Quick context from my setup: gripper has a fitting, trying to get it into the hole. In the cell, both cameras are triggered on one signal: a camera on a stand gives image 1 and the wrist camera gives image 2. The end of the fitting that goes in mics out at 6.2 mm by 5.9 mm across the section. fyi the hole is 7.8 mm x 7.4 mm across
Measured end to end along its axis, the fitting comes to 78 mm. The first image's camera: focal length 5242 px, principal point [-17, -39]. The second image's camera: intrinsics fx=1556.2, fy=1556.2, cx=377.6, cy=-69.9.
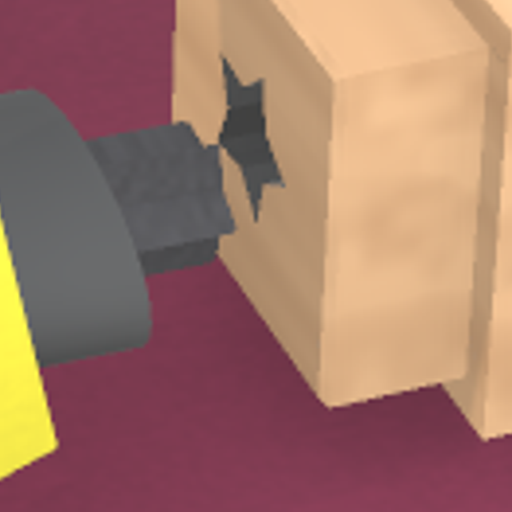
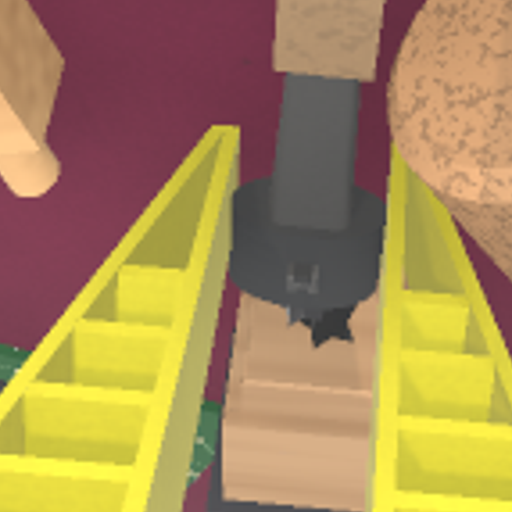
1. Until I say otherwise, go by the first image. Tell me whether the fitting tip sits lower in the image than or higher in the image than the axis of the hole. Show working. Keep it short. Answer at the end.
Tip at [210, 190], hole at [248, 136]
Gap along the axis ≈ 3.1 mm
Pushed straight in, it lands at [277, 175]
Its miss has a component of 44.5 px toward the bottom of the picture
Scale that way ≈ 23.13 px/mm
Offset = 44.5 / 23.13 = 1.9 mm
=> lower
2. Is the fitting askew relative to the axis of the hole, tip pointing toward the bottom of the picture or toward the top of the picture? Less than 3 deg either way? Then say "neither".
neither
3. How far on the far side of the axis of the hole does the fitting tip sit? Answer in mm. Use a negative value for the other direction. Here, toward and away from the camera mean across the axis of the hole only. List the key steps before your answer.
The first image: tip at [210, 190], hole at [248, 136]
The second image: tip at [300, 304], hole at [327, 320]
Let g be the gap along the axis, d the offset away from the first image's camera, and s the offset downward in the first image
s ≈ 1.9 mm
In the first image it looks 2.1 mm out along the axis: 0.94 g + 0.34 d = 2.1
In the second image it looks -3.2 mm across the axis (right is positive): 0.81 d - 0.59 s = -3.2
Solving: g = 3.2 mm, d = -2.6 mm
=> -2.6
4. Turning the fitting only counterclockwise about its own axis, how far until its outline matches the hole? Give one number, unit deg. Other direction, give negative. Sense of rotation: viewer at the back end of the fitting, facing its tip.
0
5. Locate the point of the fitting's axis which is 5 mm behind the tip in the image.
[100, 211]
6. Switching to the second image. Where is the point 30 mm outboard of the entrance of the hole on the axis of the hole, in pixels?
[340, 172]
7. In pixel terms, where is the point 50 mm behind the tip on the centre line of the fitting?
[328, 25]
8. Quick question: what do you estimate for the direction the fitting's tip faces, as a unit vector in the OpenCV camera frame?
[-0.09, 0.68, 0.73]
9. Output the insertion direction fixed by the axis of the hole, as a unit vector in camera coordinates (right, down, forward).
[-0.07, 0.68, 0.73]
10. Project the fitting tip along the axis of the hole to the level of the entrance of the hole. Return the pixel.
[299, 318]
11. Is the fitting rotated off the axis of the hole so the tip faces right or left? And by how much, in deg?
left, 1 deg
